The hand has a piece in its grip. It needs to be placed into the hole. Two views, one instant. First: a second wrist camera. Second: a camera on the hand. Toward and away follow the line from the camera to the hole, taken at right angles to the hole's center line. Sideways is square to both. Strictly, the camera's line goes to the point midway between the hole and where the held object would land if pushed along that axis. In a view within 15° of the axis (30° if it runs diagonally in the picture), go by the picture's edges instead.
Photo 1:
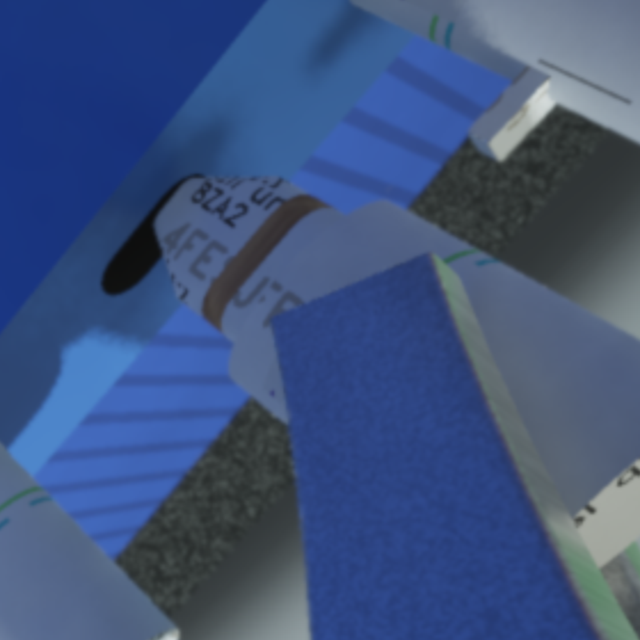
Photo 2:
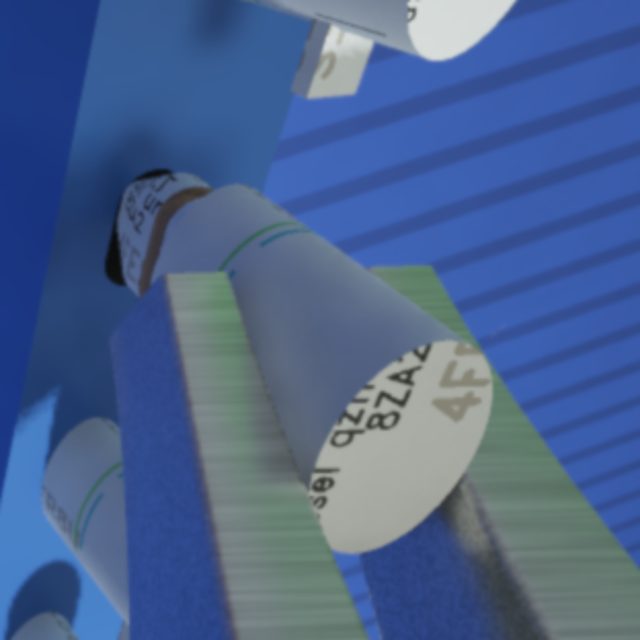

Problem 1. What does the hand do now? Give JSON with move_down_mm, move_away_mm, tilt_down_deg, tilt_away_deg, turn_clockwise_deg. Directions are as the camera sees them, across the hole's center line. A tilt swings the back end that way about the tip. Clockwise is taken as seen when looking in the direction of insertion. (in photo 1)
{"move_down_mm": 3.9, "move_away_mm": 3.2, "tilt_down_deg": 1, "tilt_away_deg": 10, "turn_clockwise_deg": 0}
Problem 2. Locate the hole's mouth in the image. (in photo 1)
[154, 236]
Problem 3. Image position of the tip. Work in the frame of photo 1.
[178, 205]
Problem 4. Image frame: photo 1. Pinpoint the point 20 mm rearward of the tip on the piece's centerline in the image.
[322, 303]
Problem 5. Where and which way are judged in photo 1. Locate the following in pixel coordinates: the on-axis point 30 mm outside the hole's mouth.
[387, 411]
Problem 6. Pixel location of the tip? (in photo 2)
[134, 207]
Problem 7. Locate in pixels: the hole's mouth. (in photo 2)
[142, 229]
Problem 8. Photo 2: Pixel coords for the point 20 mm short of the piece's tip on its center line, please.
[215, 283]
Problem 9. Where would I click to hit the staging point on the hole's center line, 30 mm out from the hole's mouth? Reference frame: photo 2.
[321, 355]
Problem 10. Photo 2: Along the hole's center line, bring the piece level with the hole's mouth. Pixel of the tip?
[126, 201]
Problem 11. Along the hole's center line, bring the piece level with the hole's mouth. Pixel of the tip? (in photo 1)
[167, 198]
